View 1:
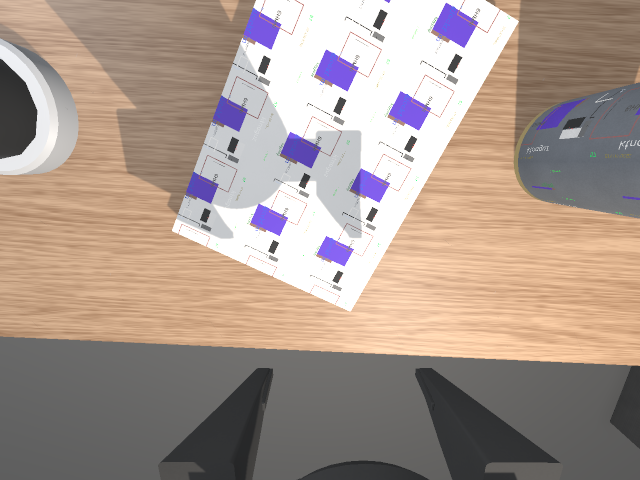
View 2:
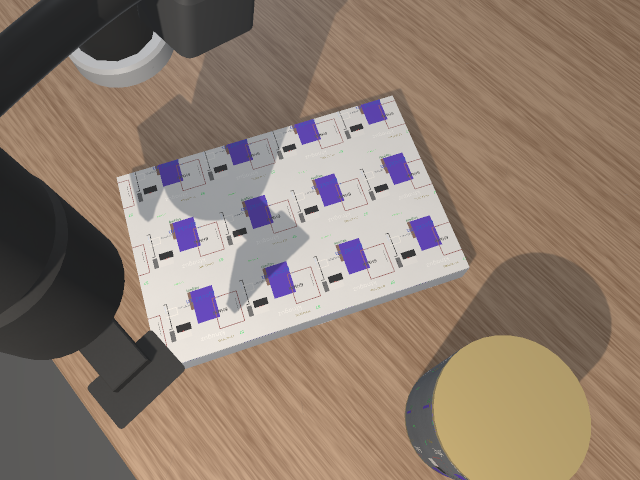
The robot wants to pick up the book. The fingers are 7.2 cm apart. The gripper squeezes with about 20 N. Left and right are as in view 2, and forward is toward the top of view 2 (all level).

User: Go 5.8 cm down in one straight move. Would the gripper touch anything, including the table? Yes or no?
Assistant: No
